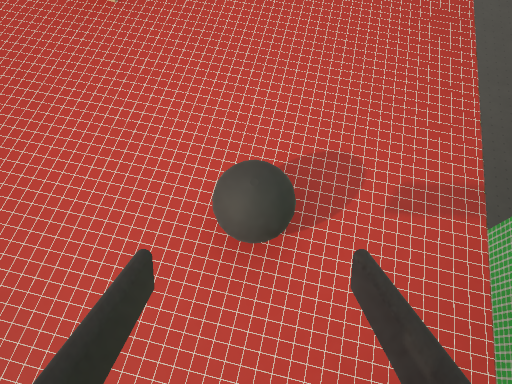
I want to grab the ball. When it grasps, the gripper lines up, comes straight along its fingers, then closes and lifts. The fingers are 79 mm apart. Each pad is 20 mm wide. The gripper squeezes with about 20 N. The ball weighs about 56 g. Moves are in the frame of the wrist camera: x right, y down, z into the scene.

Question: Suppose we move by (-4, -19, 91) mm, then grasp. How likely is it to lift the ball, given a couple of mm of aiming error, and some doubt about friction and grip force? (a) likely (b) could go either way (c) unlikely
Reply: a
